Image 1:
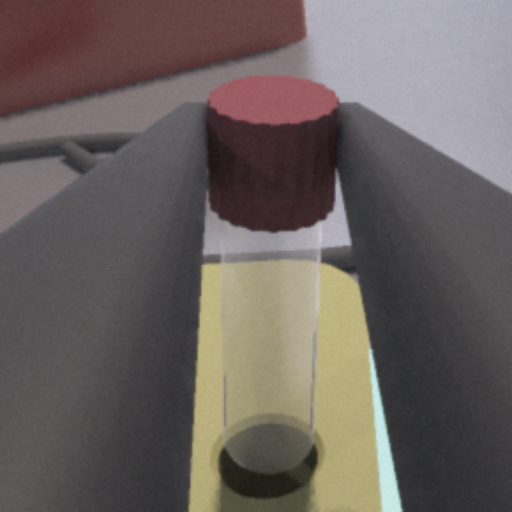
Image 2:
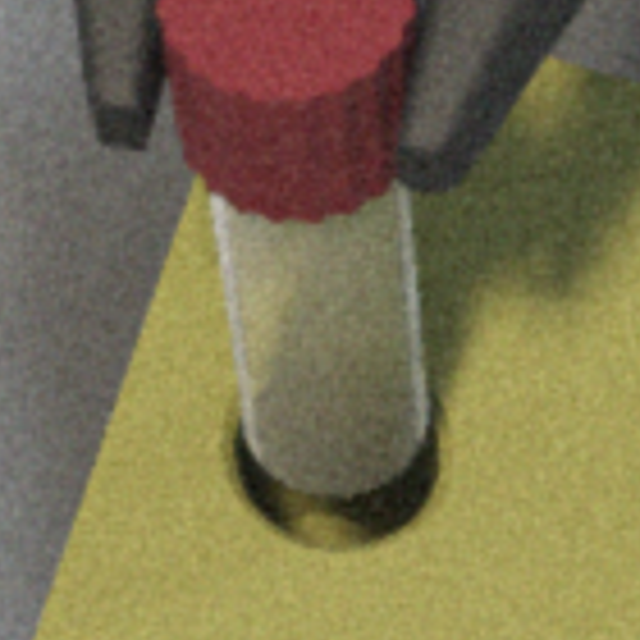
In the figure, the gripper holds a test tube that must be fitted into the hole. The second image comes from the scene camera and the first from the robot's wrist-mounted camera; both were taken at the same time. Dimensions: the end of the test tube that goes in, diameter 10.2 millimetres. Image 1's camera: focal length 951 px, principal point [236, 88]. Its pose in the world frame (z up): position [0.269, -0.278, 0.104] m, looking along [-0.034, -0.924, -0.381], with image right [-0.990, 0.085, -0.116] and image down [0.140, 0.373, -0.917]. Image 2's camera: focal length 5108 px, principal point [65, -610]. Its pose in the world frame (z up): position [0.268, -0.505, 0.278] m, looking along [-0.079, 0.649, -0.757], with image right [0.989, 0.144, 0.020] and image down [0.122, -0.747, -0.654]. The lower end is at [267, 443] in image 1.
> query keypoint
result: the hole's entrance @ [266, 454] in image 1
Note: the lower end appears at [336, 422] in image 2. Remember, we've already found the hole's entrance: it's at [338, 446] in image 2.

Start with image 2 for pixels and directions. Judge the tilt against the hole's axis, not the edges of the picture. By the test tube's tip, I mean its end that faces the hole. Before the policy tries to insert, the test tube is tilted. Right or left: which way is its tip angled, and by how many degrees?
Right, 7 degrees
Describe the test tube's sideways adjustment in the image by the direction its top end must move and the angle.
Right, 7°
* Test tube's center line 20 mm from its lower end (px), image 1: [270, 292]
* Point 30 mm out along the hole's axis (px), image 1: [236, 227]
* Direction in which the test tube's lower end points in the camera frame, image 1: [0.00, 0.93, 0.36]
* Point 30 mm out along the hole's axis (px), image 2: [373, 155]
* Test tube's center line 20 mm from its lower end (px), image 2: [313, 230]
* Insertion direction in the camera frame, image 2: [-0.02, 0.65, 0.76]
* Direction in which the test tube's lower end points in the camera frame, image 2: [0.10, 0.66, 0.75]
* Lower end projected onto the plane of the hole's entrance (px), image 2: [334, 439]
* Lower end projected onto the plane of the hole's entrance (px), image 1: [269, 456]
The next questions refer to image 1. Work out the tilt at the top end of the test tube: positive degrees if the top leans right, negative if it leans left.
+7°
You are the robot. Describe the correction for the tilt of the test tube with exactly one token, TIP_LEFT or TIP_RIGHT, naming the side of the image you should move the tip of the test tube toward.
TIP_RIGHT
